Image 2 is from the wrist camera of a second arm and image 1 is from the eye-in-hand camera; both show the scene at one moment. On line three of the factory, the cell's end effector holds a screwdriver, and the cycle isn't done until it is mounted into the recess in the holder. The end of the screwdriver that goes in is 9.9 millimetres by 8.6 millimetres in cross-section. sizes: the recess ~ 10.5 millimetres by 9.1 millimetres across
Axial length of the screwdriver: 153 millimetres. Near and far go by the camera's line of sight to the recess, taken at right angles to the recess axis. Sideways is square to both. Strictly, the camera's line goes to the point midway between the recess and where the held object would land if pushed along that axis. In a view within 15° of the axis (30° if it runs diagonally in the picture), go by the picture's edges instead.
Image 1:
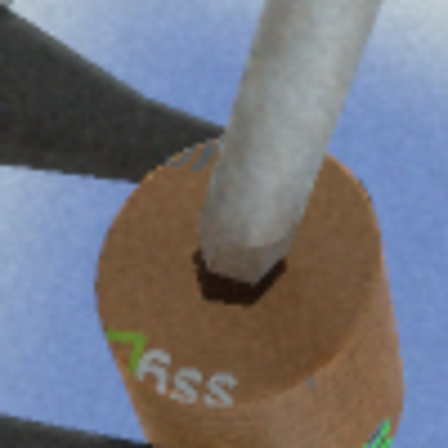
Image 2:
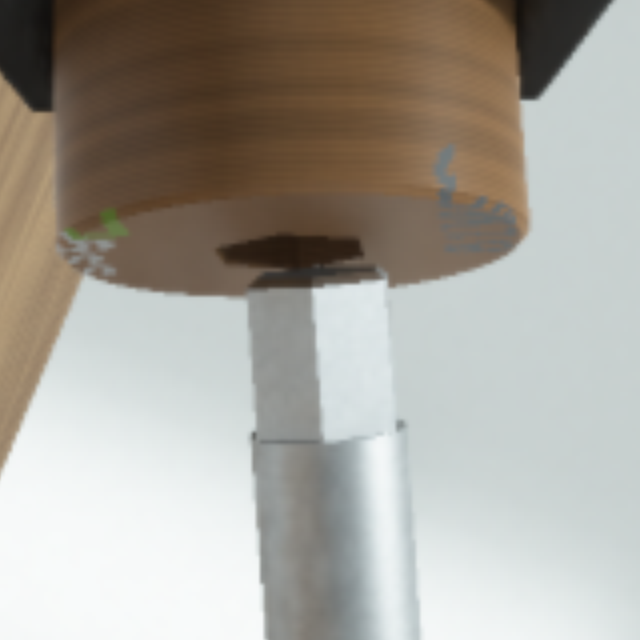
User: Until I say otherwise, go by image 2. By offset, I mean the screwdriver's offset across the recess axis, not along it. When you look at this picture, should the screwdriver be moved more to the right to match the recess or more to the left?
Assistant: left
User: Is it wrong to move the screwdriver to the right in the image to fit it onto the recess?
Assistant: Yes
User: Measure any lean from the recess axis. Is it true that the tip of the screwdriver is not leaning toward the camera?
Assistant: No
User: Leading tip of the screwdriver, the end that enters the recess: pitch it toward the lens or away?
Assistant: Away
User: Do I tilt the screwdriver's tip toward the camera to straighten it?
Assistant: No.
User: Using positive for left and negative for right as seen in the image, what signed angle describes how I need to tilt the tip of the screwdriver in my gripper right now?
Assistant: -2°
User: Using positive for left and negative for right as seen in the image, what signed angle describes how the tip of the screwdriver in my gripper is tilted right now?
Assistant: 2°
